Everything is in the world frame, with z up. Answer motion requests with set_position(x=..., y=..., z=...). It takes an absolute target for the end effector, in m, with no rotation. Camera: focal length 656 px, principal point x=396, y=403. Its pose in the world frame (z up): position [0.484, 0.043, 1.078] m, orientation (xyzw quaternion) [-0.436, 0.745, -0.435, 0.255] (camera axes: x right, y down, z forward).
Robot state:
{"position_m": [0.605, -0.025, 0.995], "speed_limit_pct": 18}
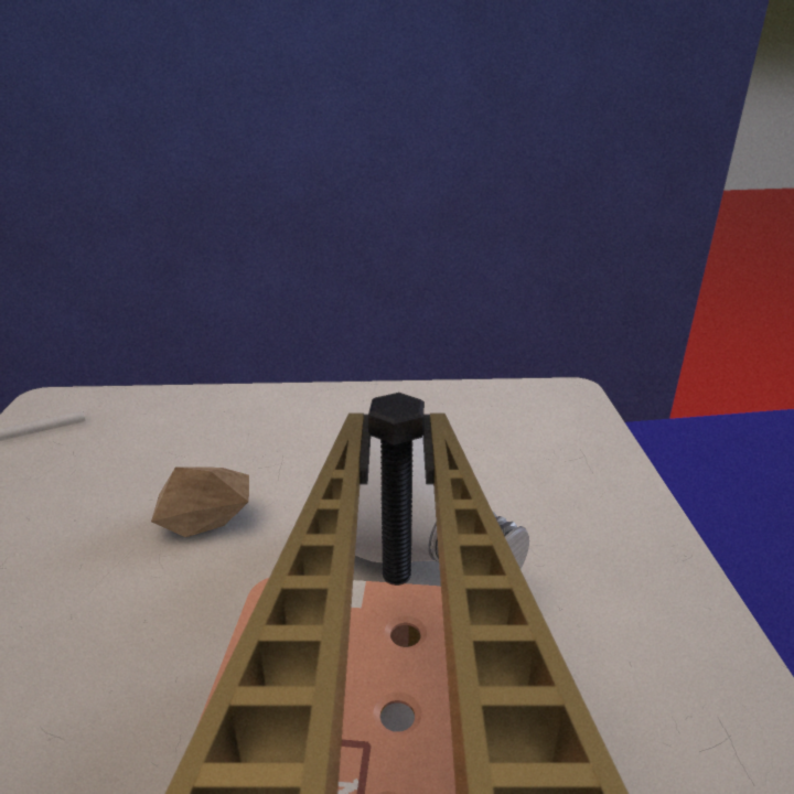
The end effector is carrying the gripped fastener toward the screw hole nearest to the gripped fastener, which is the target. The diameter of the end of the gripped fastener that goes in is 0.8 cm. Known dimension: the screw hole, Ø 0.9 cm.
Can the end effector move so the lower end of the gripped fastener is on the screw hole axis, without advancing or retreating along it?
set_position(x=0.605, y=-0.028, z=0.995)
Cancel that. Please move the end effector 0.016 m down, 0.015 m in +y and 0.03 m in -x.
set_position(x=0.575, y=-0.010, z=0.979)
